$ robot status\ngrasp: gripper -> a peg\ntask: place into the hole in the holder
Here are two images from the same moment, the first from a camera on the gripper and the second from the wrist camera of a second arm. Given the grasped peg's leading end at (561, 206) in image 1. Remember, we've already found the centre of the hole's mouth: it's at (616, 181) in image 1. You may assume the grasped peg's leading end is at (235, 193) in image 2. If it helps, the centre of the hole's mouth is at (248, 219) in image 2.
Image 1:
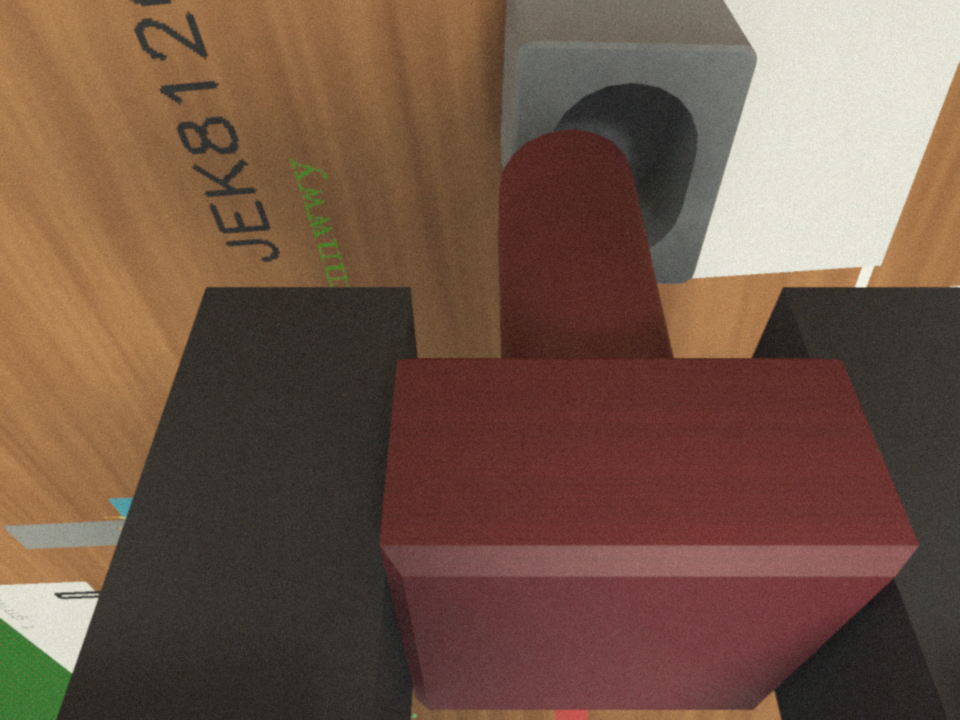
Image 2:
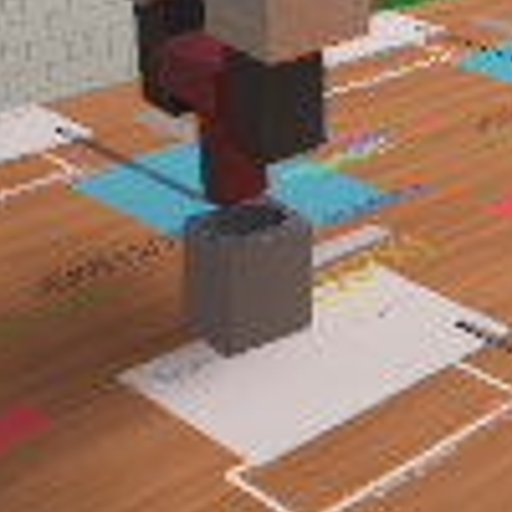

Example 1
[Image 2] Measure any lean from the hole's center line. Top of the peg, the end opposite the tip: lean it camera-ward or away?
Away

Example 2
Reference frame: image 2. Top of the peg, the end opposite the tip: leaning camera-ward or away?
Camera-ward

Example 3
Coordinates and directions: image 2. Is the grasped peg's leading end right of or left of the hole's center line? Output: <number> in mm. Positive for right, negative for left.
-3.1

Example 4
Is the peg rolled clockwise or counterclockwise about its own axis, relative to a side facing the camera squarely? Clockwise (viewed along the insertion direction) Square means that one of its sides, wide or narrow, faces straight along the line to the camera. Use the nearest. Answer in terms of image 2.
Counterclockwise

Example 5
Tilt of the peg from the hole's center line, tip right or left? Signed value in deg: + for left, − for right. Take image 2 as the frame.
-3

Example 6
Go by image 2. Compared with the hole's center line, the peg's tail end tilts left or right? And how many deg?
Left, 3 deg

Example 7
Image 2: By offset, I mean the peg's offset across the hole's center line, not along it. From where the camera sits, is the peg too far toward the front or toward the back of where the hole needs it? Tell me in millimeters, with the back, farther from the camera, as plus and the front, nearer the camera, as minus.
+4.7 mm

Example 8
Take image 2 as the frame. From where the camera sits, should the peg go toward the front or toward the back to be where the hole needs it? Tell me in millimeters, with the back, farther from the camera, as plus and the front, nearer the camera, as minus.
-4.7 mm

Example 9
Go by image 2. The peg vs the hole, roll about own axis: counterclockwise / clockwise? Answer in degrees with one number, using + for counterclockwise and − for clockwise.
1

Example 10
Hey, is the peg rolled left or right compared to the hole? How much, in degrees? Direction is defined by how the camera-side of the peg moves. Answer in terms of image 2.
Right, 1 deg
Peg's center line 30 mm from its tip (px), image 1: (596, 503)
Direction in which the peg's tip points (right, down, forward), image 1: [0.00, -0.77, 0.64]
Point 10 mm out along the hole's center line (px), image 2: (248, 181)
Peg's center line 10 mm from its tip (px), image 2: (233, 156)
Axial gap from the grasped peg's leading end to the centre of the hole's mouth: 4.7 mm
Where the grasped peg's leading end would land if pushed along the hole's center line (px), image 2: (235, 211)
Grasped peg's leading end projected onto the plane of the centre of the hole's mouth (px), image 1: (558, 178)
